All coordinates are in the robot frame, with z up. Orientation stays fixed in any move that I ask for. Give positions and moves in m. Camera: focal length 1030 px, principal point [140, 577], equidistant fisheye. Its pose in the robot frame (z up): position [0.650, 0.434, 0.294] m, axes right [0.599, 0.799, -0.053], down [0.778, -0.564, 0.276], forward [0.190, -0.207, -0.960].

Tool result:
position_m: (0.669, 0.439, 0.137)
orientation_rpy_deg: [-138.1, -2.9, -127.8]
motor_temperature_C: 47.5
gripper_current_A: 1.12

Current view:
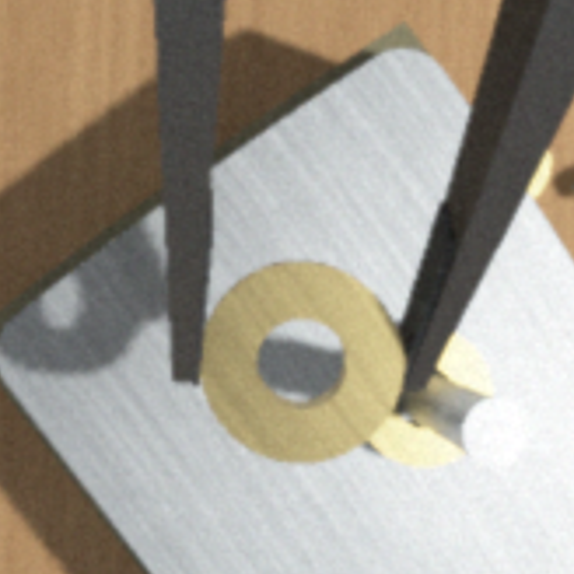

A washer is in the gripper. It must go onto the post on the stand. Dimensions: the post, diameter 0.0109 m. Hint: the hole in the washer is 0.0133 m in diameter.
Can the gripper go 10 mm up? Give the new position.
(0.669, 0.439, 0.147)

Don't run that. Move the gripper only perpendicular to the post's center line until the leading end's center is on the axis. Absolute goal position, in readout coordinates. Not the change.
(0.697, 0.458, 0.137)
